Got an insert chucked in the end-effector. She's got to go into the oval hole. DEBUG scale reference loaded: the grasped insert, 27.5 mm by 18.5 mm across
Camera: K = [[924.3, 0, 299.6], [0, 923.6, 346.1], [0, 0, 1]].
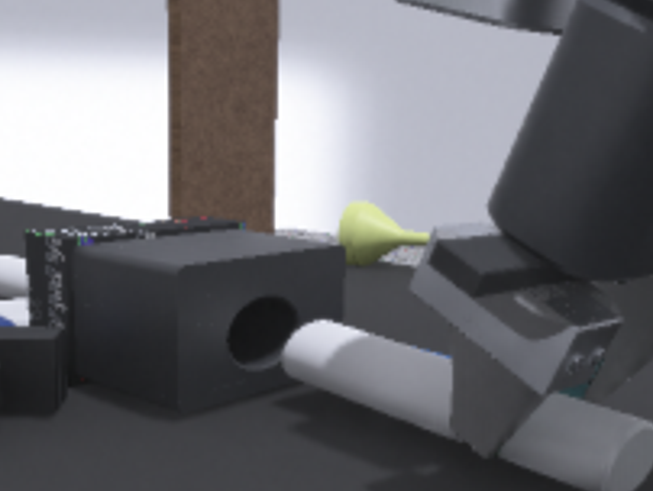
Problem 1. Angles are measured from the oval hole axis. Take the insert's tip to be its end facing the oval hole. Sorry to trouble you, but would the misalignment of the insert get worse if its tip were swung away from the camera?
Yes

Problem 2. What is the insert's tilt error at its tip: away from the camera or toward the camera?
The tip is off by 2° away from the camera.

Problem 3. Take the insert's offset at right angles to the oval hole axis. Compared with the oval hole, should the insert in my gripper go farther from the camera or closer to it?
It should go closer to the camera.

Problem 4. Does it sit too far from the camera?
Yes.

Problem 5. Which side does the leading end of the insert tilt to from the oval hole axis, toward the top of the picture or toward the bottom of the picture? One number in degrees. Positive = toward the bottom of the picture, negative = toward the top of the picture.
-4

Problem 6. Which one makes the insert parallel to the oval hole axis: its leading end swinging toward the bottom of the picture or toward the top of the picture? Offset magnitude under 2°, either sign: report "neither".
Down
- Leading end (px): [311, 348]
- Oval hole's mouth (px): [264, 332]
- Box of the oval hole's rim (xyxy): [229, 298, 297, 367]
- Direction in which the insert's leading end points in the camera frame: [-0.70, -0.24, 0.67]
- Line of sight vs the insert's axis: 48°
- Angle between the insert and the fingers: 70°
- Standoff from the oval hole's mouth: 9.6 mm
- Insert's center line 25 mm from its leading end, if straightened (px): [374, 364]
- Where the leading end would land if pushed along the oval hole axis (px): [288, 343]
